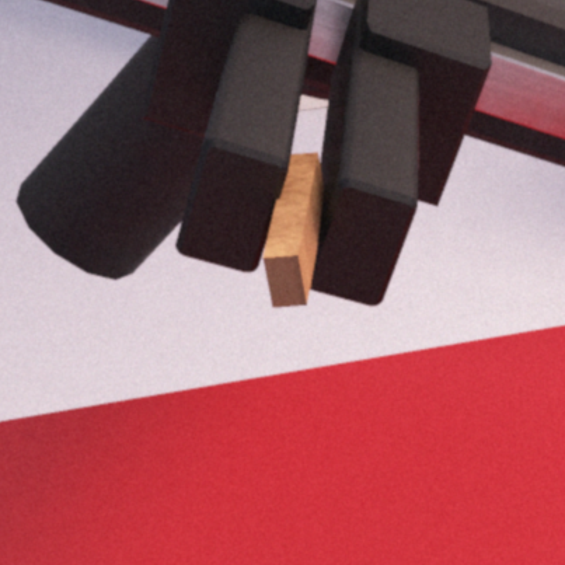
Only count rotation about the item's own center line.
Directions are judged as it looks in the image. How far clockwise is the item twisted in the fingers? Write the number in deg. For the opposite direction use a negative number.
-24

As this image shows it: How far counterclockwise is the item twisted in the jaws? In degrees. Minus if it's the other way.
24

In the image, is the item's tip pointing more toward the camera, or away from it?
toward

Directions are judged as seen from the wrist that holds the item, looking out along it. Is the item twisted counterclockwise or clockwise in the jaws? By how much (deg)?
clockwise, 24°
